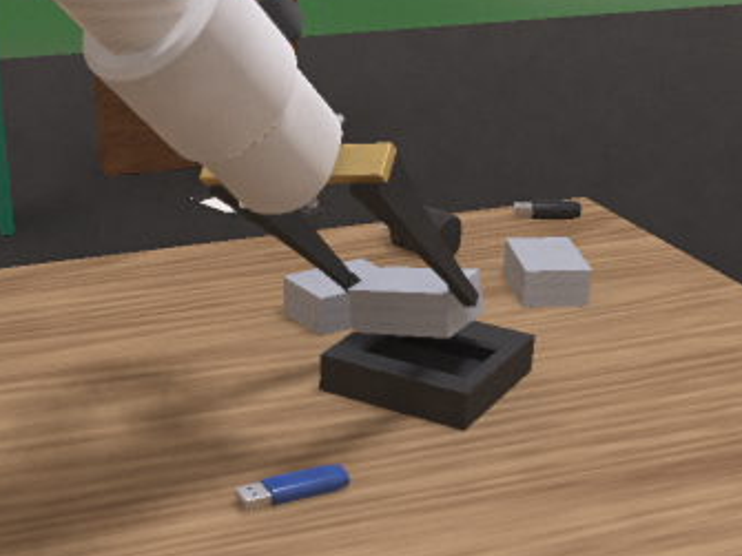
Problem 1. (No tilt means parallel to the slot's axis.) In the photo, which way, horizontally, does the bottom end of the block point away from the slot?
Right
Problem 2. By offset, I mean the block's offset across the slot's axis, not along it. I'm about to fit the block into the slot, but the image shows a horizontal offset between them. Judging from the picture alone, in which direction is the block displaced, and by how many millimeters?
Left, 7 mm.
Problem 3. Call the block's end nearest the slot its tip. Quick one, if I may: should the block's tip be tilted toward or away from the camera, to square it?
Away
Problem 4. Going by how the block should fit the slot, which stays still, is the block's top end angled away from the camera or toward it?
The top end is angled 5 degrees away from the camera.
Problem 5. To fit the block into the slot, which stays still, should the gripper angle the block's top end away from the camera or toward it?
Angle the top end 5 degrees toward the camera.
